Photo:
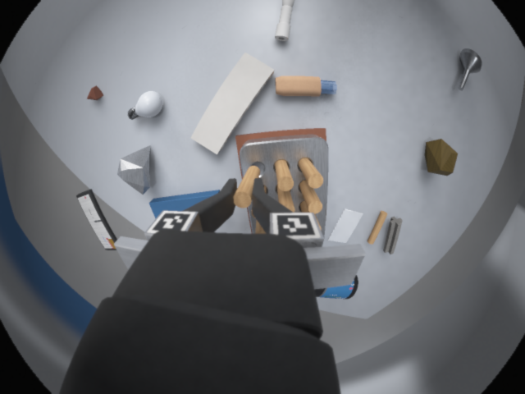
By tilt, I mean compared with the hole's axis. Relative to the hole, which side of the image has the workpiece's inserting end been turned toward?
Right
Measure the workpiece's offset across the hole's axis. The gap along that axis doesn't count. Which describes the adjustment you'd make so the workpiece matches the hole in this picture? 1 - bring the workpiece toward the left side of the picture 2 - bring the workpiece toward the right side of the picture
2
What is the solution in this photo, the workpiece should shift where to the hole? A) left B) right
B
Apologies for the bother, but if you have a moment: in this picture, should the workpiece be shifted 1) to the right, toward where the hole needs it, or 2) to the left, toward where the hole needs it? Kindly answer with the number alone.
1
